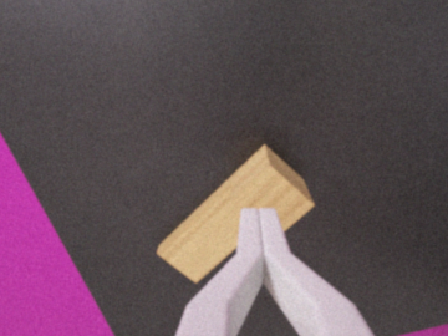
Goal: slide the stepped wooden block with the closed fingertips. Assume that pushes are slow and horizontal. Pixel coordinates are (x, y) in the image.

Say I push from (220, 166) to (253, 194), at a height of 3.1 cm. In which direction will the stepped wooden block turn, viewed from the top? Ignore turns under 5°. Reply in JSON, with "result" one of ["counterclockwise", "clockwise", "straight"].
{"result": "clockwise"}
